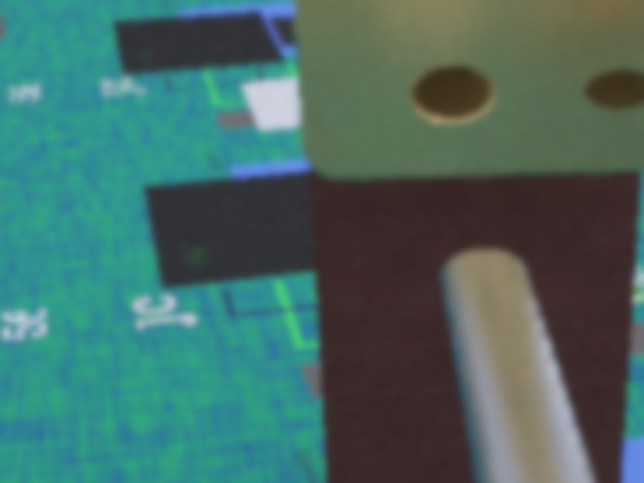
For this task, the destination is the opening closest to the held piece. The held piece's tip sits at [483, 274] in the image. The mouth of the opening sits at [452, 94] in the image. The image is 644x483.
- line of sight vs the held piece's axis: 22 degrees

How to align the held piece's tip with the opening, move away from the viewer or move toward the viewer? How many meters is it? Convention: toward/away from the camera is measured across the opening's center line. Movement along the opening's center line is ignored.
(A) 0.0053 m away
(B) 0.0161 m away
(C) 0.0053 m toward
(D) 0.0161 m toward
C

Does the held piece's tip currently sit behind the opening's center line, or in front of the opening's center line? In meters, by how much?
0.0053 m behind
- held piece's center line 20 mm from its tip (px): [502, 349]
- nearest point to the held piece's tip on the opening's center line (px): [482, 230]
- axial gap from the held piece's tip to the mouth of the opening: 0.0449 m
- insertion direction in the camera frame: [-0.08, -0.48, 0.87]

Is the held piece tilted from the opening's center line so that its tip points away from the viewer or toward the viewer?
away

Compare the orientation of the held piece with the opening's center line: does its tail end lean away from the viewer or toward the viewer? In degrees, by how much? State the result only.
5 degrees toward
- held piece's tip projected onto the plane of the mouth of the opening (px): [453, 131]
